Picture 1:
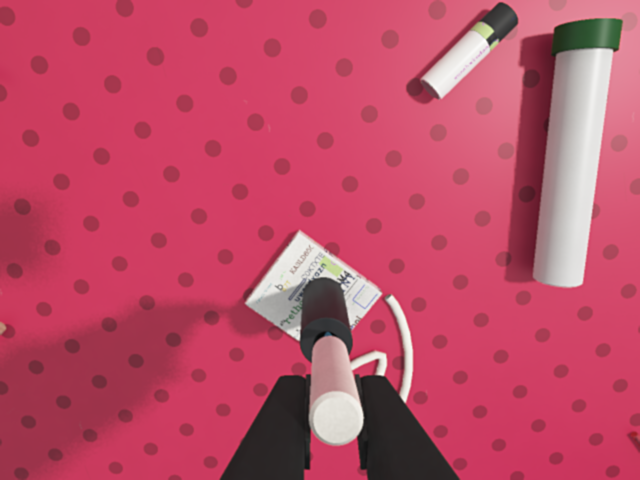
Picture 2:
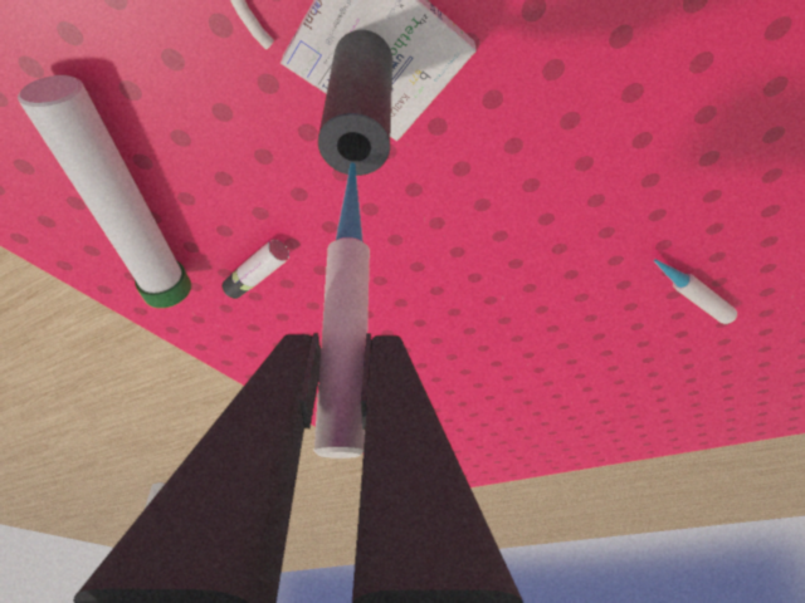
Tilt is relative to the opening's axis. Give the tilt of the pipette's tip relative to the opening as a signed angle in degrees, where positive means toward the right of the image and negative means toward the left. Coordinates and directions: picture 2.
-3°
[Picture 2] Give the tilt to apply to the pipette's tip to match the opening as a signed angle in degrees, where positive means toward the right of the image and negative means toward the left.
+3°
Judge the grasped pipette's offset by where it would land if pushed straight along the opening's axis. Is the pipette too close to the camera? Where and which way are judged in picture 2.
No.
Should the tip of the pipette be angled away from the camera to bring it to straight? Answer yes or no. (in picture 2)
yes
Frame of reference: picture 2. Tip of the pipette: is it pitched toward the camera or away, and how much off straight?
Toward, 13°
